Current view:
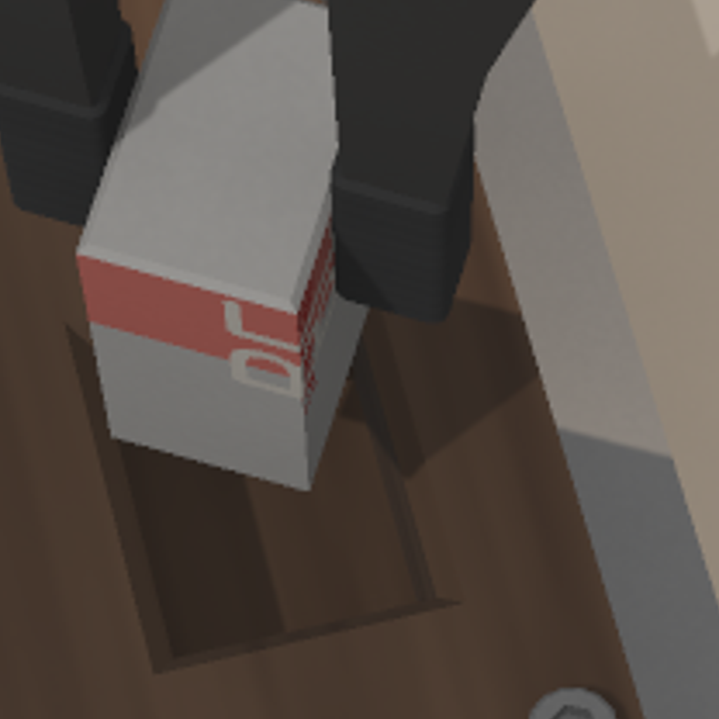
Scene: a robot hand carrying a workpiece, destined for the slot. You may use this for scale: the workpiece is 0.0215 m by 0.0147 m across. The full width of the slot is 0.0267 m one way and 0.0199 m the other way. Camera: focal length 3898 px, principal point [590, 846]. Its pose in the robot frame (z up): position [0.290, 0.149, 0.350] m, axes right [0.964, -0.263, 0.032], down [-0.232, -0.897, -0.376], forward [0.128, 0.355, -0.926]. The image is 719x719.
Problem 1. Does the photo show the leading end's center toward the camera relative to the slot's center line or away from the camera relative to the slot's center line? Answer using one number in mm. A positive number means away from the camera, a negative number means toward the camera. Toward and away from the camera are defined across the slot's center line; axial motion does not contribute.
+4
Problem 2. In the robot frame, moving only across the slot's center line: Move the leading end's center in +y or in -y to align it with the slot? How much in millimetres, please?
4 mm -y
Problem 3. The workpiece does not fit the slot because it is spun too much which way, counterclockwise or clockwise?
clockwise
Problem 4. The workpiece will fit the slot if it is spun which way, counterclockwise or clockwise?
counterclockwise
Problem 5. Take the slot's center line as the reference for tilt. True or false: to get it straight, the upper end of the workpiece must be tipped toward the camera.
False
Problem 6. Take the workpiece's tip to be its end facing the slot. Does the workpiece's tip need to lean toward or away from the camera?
It needs to lean toward the camera.
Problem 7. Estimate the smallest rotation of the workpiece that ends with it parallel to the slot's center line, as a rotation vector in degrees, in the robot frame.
[-6, 1, 0]
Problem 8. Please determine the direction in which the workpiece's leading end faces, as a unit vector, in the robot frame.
[0.01, 0.10, -0.99]
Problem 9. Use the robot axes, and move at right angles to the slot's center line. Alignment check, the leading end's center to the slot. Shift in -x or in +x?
-x
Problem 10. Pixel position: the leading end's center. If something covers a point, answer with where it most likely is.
[254, 334]
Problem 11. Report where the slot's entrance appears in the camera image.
[262, 460]
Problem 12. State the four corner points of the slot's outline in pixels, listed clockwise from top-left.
[91, 336], [349, 279], [436, 587], [171, 648]
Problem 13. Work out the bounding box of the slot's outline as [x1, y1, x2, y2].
[91, 279, 436, 648]
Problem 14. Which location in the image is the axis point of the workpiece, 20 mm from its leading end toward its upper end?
[243, 212]
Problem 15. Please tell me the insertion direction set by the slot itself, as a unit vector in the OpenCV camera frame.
[-0.03, 0.38, 0.93]
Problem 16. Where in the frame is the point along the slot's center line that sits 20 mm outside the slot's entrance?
[249, 326]
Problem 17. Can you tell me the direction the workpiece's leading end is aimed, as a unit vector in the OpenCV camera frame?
[-0.04, 0.28, 0.96]
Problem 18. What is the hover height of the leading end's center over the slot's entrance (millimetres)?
11
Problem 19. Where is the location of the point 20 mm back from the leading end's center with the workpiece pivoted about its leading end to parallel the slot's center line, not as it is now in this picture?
[240, 186]
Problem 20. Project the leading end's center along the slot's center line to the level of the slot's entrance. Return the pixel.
[262, 410]
